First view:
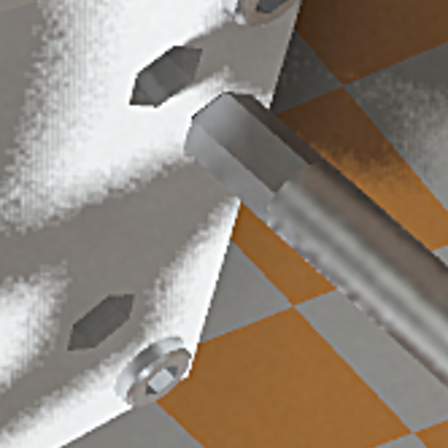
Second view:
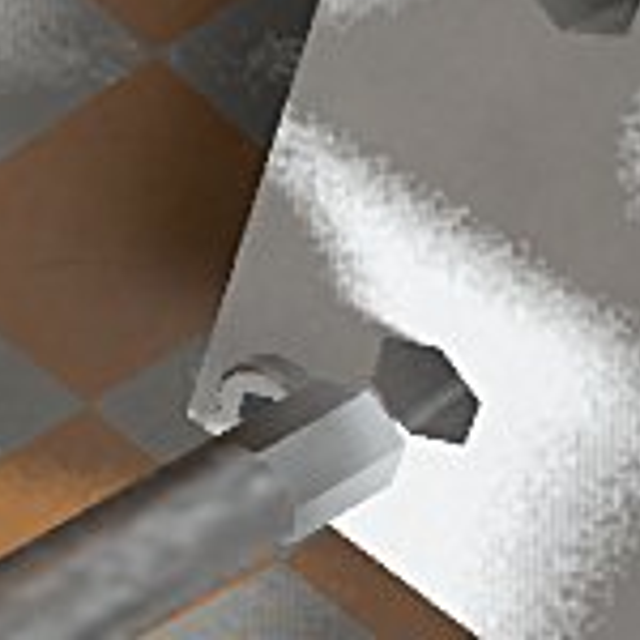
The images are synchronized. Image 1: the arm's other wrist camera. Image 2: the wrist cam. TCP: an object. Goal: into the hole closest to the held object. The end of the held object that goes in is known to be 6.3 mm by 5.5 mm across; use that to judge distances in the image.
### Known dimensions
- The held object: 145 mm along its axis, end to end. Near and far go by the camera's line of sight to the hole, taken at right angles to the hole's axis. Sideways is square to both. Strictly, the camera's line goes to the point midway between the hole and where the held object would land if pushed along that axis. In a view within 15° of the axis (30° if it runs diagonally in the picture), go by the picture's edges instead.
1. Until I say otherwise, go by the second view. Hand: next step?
It's lined up and straight, so guide it straight in.
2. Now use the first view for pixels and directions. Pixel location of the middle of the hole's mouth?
[166, 76]
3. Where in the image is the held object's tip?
[214, 118]
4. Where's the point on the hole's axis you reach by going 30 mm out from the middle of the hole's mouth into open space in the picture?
[427, 309]
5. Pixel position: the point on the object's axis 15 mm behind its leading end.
[344, 234]
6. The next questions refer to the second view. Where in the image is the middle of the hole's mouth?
[424, 391]
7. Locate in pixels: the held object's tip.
[358, 428]
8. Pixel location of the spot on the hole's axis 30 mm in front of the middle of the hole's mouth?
[62, 600]
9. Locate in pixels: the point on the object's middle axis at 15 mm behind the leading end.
[179, 532]
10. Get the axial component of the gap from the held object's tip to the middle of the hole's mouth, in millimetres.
5.7
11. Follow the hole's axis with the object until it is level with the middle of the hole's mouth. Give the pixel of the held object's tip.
[423, 391]
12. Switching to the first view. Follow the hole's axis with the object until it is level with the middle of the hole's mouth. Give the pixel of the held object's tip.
[166, 75]
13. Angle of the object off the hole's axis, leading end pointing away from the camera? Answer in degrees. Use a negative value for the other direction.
0
